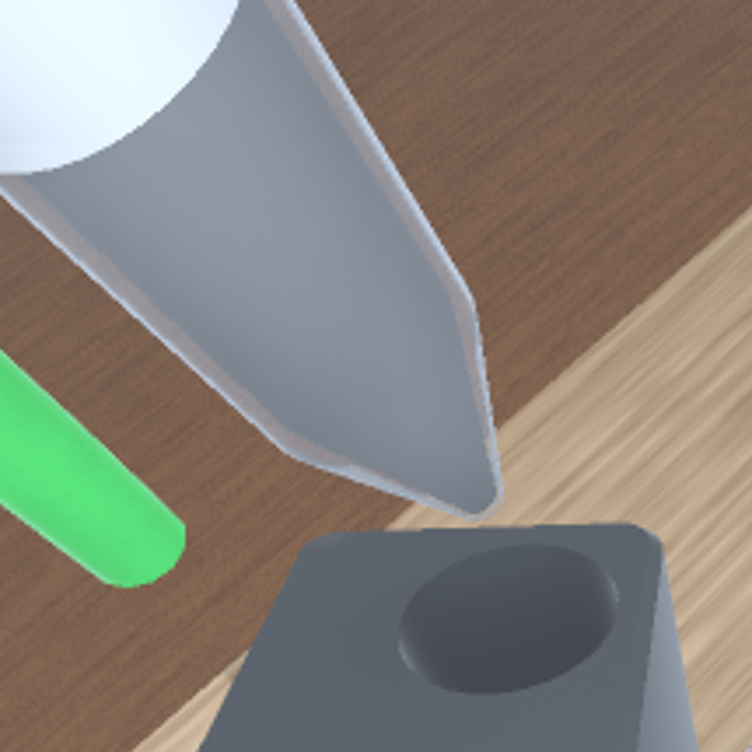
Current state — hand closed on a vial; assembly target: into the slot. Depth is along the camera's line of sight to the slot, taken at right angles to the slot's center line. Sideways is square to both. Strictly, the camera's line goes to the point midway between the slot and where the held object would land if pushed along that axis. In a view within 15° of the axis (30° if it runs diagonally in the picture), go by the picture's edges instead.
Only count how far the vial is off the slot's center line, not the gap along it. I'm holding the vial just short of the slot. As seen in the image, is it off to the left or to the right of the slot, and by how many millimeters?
To the right, 2 mm
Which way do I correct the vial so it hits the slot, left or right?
left
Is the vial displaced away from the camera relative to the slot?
Yes
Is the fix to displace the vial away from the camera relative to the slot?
No
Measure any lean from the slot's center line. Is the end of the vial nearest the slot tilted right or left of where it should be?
right
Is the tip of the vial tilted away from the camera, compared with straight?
Yes
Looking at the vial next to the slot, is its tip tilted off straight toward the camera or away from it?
Its tip is tilted off away from the camera.
